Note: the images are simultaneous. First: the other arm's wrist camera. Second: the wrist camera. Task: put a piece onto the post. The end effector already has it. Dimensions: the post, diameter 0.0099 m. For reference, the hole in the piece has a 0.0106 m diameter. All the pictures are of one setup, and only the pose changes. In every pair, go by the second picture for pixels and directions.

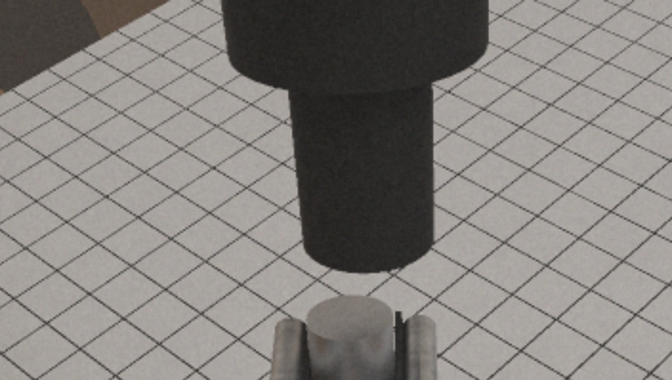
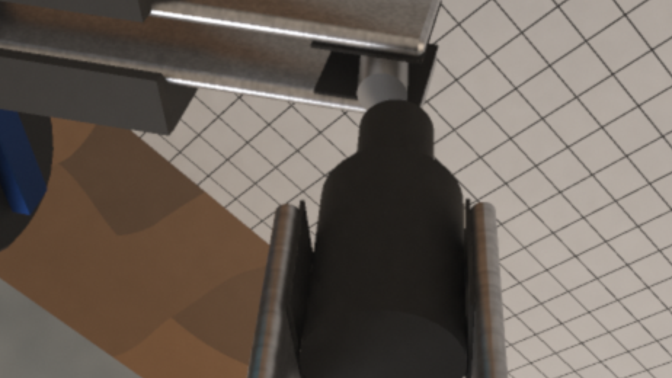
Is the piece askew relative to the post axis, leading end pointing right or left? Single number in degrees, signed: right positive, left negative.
1
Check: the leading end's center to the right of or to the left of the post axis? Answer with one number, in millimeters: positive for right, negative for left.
3
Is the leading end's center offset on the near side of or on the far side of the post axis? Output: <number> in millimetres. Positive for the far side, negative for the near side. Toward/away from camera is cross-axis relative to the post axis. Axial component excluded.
2

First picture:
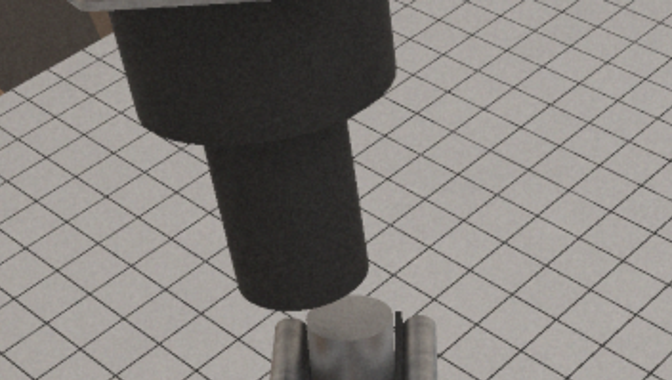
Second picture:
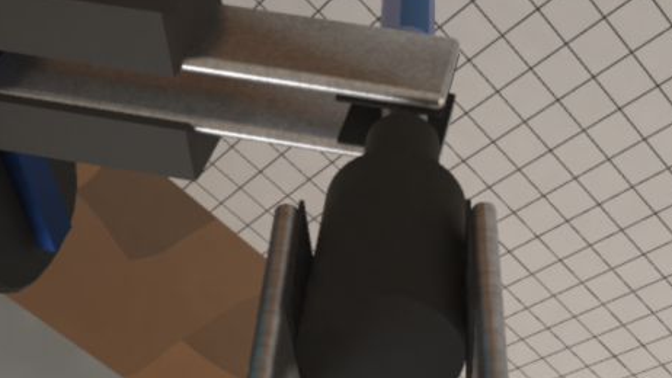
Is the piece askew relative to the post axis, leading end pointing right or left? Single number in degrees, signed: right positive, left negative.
2
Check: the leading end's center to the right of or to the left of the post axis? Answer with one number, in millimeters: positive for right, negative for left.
0
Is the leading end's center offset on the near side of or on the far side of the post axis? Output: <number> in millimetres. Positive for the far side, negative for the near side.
-5

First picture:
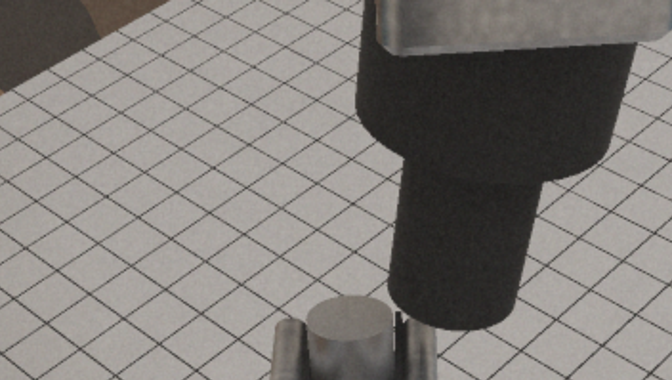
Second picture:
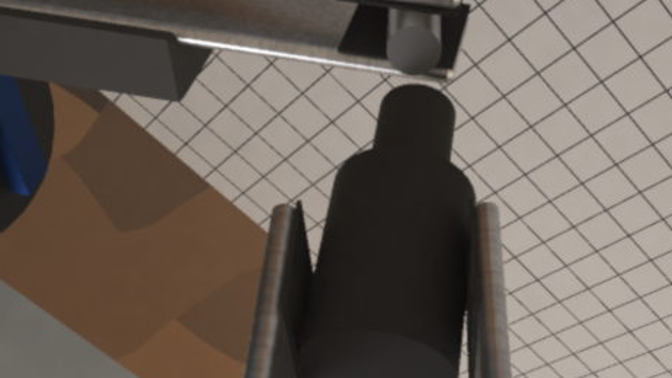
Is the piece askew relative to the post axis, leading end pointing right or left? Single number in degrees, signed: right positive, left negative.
6
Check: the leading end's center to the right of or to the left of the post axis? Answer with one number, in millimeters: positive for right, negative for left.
1
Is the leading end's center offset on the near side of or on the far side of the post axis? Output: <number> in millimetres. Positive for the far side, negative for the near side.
12

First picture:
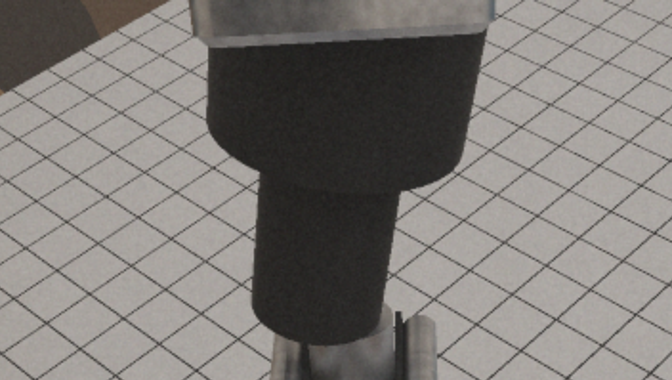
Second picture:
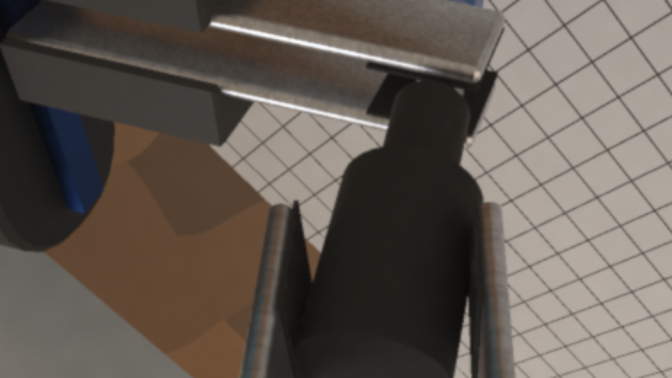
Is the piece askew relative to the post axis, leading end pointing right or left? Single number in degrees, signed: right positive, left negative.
2
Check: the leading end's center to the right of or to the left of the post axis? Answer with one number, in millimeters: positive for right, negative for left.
-1
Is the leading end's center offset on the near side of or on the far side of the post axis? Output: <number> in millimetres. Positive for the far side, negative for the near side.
-4
